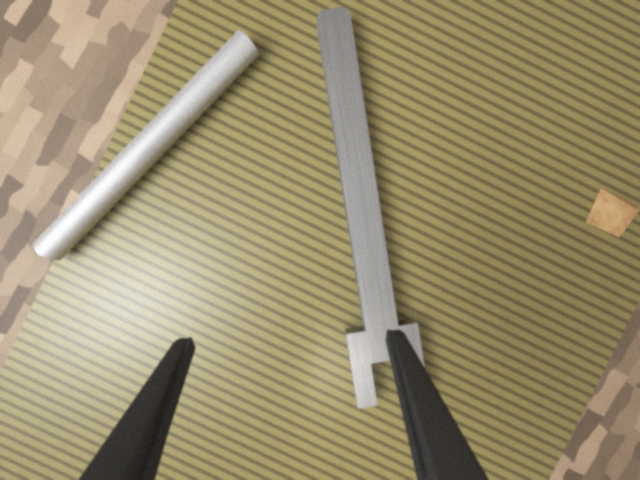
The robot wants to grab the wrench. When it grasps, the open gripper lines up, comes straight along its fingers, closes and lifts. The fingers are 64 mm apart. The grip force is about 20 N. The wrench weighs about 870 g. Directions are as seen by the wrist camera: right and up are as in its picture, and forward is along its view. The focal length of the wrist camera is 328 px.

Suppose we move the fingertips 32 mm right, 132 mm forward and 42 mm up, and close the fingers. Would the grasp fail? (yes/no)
no

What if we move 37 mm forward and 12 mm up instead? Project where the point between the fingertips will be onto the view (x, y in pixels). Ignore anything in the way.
[297, 286]

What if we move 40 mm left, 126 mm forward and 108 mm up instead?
[249, 135]

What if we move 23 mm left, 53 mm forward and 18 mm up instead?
[253, 269]
